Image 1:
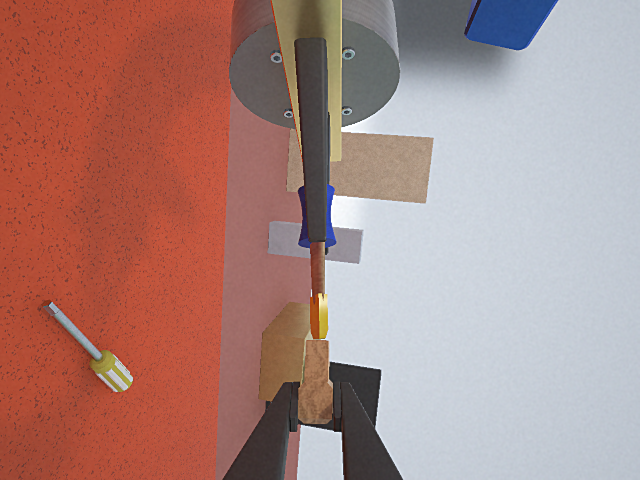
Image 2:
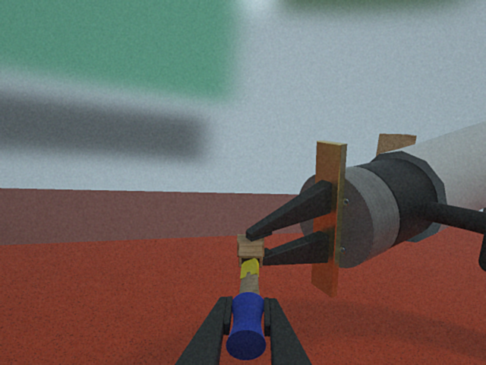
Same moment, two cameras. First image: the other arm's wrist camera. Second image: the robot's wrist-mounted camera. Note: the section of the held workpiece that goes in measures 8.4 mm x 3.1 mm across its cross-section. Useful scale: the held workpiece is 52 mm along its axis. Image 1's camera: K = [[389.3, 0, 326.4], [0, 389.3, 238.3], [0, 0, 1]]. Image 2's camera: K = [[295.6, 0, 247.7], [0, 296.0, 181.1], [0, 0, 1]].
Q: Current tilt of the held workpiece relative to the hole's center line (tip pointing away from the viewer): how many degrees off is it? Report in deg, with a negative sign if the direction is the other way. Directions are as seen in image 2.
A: -3
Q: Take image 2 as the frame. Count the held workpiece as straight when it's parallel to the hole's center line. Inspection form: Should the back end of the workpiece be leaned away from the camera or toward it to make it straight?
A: The back end should be leaned 3° toward the camera.
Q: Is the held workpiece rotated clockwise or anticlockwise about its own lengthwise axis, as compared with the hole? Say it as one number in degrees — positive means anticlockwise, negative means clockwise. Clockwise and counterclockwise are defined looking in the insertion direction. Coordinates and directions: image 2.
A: 24
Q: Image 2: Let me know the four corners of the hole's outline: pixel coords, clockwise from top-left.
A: (241, 257), (259, 258), (259, 265), (241, 265)
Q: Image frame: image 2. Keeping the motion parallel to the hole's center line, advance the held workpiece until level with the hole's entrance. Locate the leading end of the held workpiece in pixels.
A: (250, 261)
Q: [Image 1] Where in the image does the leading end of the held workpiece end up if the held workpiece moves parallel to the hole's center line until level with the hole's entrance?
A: (319, 340)
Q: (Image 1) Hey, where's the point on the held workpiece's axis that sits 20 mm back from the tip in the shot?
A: (318, 278)
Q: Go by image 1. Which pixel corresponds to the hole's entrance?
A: (318, 340)
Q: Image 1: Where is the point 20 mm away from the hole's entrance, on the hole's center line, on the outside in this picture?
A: (319, 279)
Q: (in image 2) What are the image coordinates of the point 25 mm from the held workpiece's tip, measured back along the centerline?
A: (248, 293)
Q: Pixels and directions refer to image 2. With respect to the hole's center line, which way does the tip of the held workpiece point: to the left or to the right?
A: right
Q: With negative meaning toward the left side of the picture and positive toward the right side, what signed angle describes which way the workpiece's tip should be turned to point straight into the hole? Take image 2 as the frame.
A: -2°
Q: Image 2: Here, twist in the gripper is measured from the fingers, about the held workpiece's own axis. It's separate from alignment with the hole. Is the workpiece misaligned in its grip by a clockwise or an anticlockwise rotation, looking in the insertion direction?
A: Anticlockwise
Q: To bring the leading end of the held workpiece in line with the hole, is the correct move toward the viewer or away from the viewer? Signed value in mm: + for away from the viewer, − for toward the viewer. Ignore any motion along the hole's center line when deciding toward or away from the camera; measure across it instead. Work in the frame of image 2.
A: 0.3
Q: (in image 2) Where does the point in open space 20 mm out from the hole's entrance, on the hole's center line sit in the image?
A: (250, 284)
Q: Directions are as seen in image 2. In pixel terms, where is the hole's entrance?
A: (250, 261)
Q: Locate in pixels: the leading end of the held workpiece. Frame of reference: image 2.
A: (250, 261)
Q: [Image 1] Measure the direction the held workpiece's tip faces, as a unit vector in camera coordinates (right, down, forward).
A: [0.03, 0.96, -0.28]
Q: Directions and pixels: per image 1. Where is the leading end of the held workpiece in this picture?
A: (319, 339)
